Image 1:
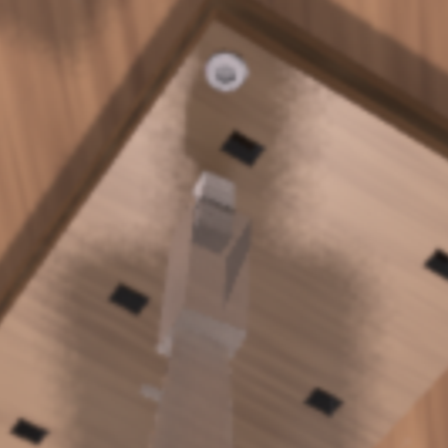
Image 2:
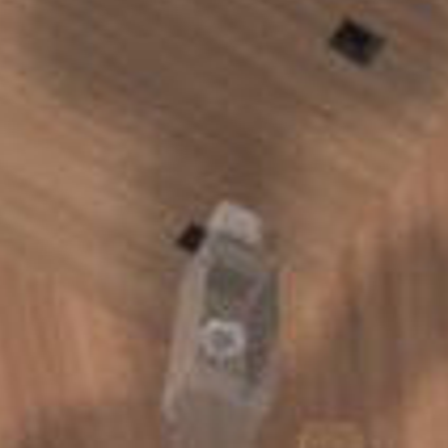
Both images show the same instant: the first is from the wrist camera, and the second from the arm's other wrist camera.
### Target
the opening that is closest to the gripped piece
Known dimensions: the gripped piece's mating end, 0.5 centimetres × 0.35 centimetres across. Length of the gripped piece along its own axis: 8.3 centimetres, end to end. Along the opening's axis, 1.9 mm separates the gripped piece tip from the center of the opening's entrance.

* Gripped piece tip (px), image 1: (214, 184)
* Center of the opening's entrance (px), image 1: (242, 148)
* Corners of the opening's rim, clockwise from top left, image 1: (234, 129), (266, 147), (251, 168), (218, 149)
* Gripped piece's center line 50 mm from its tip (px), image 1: (195, 424)
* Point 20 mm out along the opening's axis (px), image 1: (238, 222)
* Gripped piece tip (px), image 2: (235, 217)
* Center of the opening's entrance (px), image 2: (202, 243)
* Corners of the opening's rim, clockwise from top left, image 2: (191, 220), (231, 242), (213, 266), (173, 244)
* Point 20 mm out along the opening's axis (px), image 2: (191, 342)
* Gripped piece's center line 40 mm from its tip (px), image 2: (216, 432)
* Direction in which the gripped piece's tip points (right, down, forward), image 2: [0.01, -0.42, 0.91]
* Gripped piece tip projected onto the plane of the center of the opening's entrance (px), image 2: (235, 209)
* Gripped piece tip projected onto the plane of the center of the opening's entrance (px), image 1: (215, 177)

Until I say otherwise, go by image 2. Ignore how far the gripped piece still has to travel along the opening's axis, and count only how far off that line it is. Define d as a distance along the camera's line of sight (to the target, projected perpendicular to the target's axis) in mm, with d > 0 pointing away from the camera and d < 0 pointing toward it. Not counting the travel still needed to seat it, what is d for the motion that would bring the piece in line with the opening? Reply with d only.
5.4

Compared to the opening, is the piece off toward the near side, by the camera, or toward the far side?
Toward the near side, 5.4 mm.

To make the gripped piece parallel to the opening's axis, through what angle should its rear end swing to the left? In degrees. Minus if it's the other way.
0

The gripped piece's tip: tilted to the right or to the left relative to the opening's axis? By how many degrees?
0°

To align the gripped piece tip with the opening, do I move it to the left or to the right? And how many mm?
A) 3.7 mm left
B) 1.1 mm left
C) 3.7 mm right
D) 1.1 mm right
A

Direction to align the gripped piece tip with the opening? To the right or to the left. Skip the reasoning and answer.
Left

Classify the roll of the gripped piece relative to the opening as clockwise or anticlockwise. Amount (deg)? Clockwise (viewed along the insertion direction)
Anticlockwise, 6°

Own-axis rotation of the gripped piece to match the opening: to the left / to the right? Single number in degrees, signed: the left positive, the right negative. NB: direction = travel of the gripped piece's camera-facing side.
-6

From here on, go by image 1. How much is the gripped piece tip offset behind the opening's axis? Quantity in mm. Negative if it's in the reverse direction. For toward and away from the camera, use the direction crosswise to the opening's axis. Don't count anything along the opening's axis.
5.3

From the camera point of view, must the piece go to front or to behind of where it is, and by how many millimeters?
To front, 5.3 mm

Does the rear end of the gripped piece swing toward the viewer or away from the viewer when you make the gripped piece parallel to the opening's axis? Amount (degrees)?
Toward, 1°
